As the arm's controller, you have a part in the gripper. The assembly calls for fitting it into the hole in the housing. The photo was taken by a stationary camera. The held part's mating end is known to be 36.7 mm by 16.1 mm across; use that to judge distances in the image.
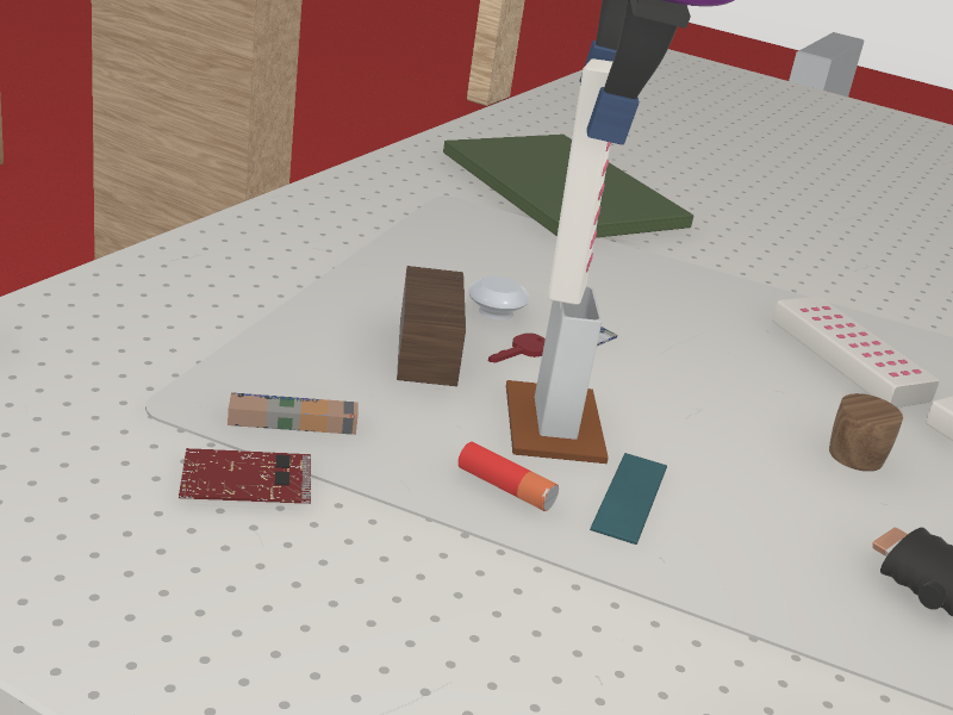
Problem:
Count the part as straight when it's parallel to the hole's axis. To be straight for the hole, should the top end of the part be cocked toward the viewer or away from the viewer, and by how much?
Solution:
Toward the viewer, 6.5°

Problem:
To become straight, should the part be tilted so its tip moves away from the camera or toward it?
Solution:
It should be tilted so its tip moves away from the camera.

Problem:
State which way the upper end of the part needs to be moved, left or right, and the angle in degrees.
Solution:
Right, 1.7 degrees

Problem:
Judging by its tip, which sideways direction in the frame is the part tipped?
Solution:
Right

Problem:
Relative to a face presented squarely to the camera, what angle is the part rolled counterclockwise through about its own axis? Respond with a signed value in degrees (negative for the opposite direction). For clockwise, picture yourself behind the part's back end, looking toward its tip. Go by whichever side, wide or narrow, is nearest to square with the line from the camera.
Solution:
-4.0

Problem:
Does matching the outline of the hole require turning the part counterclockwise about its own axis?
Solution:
Yes

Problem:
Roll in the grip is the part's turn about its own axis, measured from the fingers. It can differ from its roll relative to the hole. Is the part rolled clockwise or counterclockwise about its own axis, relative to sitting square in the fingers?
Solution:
Clockwise

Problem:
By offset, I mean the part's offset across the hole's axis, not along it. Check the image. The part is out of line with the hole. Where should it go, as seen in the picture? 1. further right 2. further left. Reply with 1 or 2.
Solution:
1

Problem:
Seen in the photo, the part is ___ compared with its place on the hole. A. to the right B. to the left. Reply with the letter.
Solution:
B
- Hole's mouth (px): (578, 301)
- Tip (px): (567, 291)
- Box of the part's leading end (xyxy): [548, 279, 585, 305]
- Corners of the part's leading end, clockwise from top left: (557, 279), (585, 284), (578, 305), (548, 299)
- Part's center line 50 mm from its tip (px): (583, 194)
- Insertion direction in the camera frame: [-0.14, 0.87, 0.47]
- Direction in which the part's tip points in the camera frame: [-0.12, 0.92, 0.37]
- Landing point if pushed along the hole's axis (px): (565, 302)
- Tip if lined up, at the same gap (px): (580, 291)
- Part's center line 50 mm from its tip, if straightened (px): (585, 198)
